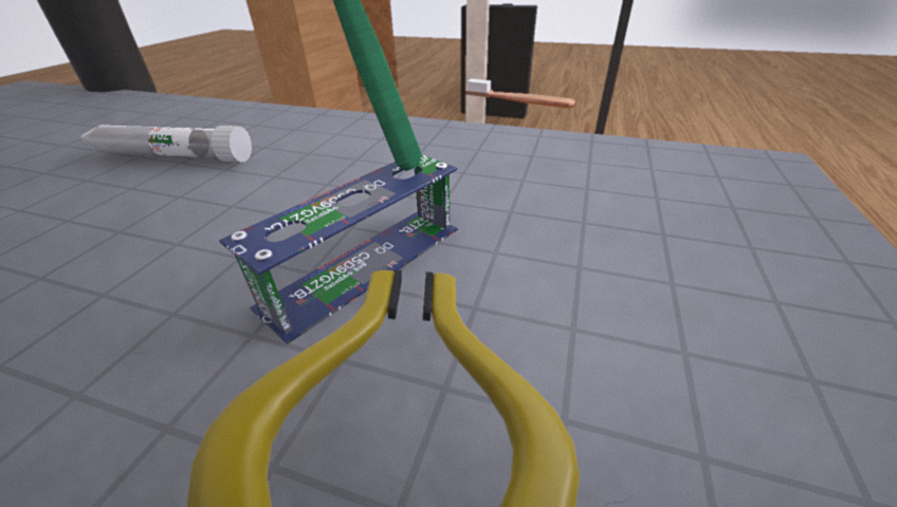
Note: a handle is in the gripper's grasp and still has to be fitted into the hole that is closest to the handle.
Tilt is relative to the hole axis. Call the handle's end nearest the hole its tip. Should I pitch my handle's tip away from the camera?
Yes.

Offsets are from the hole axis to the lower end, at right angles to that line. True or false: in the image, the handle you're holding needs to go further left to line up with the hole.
True

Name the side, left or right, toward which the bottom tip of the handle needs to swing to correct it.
left

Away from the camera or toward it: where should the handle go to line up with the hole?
Toward it

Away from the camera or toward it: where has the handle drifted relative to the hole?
Away from it

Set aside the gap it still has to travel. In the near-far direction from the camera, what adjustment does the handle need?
Move it nearer the camera.
